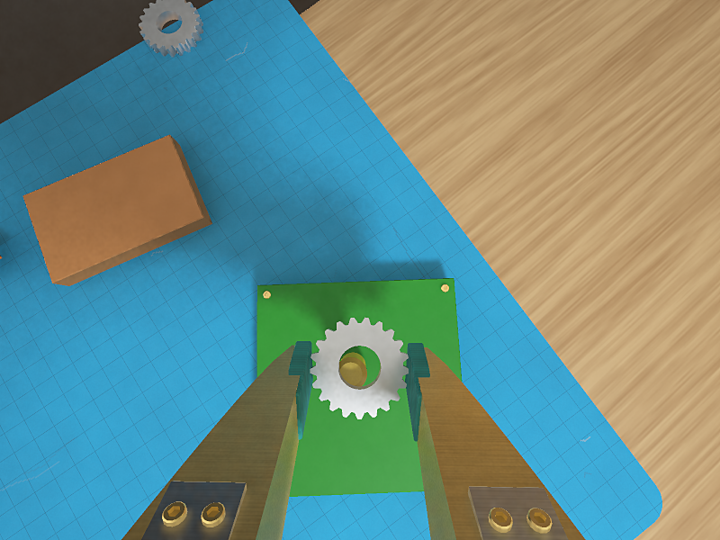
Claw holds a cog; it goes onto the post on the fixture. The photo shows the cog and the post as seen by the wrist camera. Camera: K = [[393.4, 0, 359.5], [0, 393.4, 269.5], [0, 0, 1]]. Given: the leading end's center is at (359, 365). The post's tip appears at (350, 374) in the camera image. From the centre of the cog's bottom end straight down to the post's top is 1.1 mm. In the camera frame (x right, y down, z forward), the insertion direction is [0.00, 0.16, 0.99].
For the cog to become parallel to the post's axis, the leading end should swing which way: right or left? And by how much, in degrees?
Left, 0.1°

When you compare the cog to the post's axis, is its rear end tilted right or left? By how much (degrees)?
Left, 0.1°

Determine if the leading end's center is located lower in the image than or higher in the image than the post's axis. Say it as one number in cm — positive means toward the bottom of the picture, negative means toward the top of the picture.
-0.4

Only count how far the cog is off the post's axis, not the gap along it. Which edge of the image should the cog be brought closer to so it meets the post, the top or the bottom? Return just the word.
bottom
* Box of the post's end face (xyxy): [339, 362, 362, 386]
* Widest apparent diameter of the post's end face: 24 px
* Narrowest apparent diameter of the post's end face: 23 px
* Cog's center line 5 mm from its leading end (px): (359, 366)
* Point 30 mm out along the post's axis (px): (348, 383)
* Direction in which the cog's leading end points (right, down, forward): [0.00, 0.13, 0.99]
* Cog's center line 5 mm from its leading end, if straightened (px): (359, 366)
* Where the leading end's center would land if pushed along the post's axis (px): (359, 365)
